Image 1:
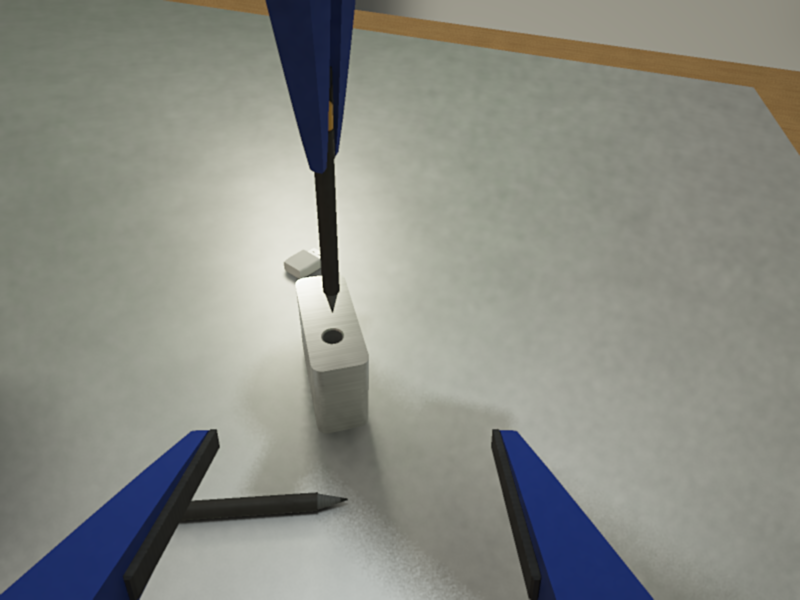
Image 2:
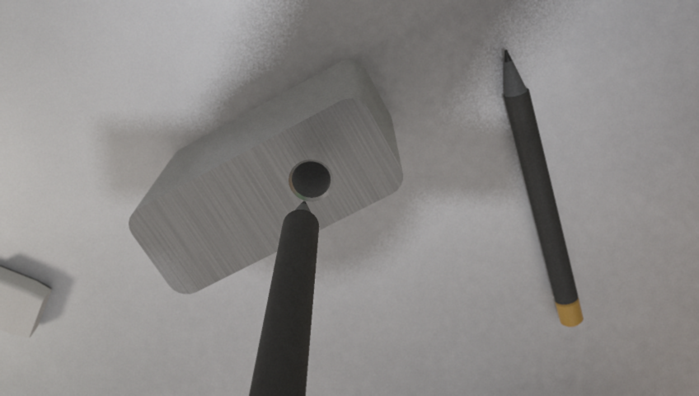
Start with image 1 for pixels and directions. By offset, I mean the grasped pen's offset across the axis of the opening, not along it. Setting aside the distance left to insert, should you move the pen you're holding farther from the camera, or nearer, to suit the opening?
Nearer
